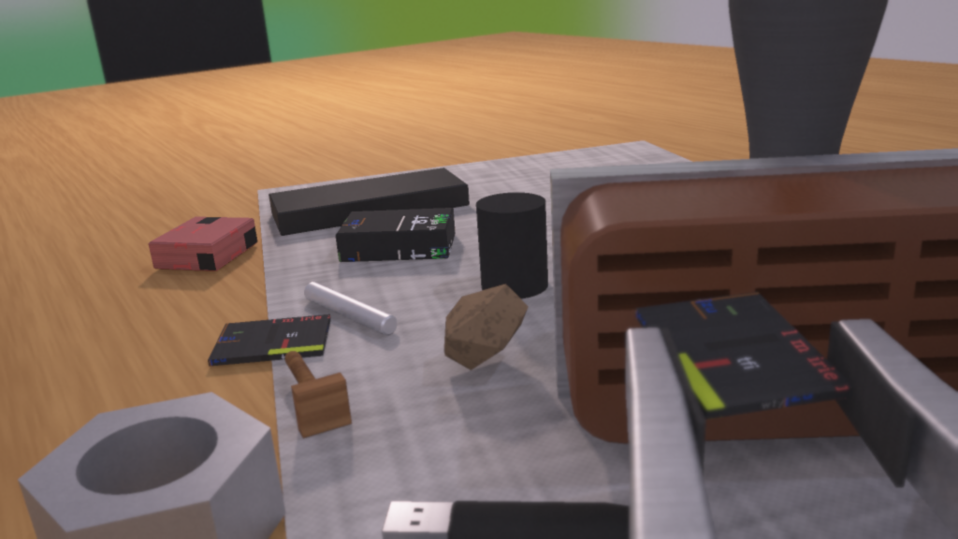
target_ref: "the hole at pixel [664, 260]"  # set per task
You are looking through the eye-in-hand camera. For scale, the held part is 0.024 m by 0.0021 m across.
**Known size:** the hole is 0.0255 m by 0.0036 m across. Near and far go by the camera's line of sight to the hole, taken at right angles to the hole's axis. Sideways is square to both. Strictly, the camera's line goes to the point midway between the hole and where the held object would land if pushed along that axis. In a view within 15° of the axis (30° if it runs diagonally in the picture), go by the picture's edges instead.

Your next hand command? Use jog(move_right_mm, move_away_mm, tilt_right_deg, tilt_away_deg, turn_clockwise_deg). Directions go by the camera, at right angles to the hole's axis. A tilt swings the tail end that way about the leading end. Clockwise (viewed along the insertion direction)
jog(-1.6, -8.9, -8, -10, 0)
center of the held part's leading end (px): [696, 304]
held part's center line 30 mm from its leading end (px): [774, 395]
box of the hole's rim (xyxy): [597, 248, 732, 272]
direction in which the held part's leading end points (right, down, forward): [-0.17, -0.44, 0.88]
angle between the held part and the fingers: 12.0°
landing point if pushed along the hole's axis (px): [691, 294]
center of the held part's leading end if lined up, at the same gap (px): [668, 269]
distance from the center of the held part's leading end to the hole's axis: 9.0 mm
